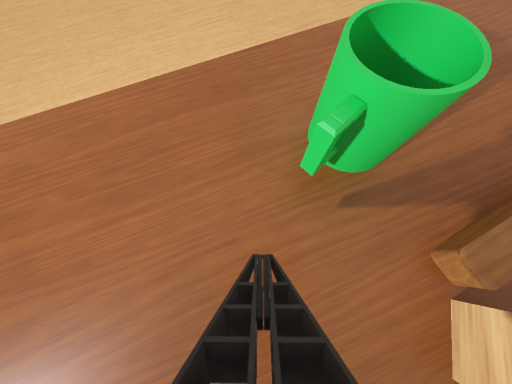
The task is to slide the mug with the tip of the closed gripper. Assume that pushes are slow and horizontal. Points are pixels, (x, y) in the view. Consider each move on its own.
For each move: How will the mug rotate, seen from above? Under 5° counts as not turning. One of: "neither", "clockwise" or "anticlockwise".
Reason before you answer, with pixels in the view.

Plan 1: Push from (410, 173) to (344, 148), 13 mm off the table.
Center of mass: (362, 113)
Looking along the push, its line passes 17 mm left of the center of mass.
Pushing on the left turns it clockwise.
Answer: clockwise

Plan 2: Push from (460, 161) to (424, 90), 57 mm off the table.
Center of mass: (362, 113)
Looking along the push, its line passes 27 mm right of the center of mass.
Pushing on the right turns it counterclockwise.
Answer: anticlockwise
